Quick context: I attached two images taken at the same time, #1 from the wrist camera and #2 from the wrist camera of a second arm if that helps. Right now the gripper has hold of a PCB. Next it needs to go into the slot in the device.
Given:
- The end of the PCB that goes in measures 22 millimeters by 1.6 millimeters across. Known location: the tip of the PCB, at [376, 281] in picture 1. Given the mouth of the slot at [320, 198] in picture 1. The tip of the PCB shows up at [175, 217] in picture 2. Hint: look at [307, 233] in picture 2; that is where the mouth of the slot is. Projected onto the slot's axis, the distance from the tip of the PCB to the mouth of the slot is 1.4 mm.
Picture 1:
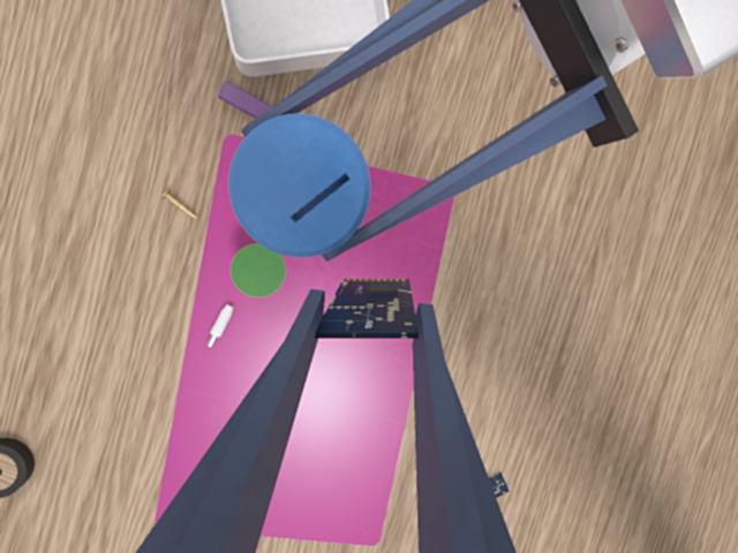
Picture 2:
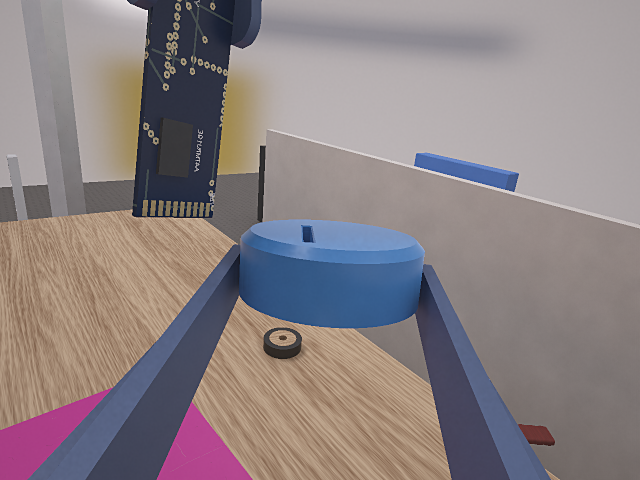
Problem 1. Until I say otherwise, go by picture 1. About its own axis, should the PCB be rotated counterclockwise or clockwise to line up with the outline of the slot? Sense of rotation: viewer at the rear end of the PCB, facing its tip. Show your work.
Across its tip, its midline runs from [342, 281] to [409, 281]
Matched to the slot, that would run from [350, 300] to [402, 261]
So it's rolled about 37° clockwise
=> counterclockwise
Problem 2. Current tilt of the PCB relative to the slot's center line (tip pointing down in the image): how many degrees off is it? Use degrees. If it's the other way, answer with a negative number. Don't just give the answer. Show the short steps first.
Tip at [376, 281]
50 mm back along its center line: [368, 324]
If it were straight, that would be at [385, 330]
The difference has a component of 5.3 px up in the image
At about 4.18 px/mm, that's 5.3 / 4.18 = 1.3 mm
Its rear end leans asin(1.3 / 50) = 1° that way, so its tip points down in the image
=> 1
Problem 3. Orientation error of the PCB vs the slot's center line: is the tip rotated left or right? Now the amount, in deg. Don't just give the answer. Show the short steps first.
Tip at [376, 281]
50 mm back along its center line: [368, 324]
If it were straight, that would be at [385, 330]
The difference has a component of 17.8 px left
At about 4.39 px/mm, that's 17.8 / 4.39 = 4.1 mm
Its rear end leans asin(4.1 / 50) = 5° that way, so its tip points right
=> right, 5°
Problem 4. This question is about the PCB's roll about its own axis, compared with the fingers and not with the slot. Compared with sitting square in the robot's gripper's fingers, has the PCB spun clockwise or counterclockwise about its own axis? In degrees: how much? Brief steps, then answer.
Across its tip, its midline runs from [342, 281] to [409, 281]
Square in the fingers, that would run from [343, 276] to [409, 285]
So it's rolled about 8° counterclockwise
=> counterclockwise, 8°
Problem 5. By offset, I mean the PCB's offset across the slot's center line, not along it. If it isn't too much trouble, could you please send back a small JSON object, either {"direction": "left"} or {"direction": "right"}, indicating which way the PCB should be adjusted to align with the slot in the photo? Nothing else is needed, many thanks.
{"direction": "left"}
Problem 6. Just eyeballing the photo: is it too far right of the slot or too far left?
It's too far right.
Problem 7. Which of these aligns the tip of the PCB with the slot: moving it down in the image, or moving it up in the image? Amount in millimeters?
up, 27.1 mm
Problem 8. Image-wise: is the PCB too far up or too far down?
Too far down
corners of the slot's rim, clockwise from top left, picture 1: [290, 217], [345, 173], [350, 179], [295, 222]
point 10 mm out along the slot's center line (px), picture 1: [317, 200]
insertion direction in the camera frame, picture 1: [-0.03, -0.21, 0.98]
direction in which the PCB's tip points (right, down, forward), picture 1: [0.05, -0.19, 0.98]
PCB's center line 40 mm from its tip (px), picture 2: [191, 46]
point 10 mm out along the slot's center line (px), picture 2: [310, 192]
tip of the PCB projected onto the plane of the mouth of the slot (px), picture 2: [175, 222]
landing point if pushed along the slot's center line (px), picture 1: [375, 280]
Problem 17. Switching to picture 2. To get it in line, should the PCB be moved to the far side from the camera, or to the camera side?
To the camera side, 6.5 mm.
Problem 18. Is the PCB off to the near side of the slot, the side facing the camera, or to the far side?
far
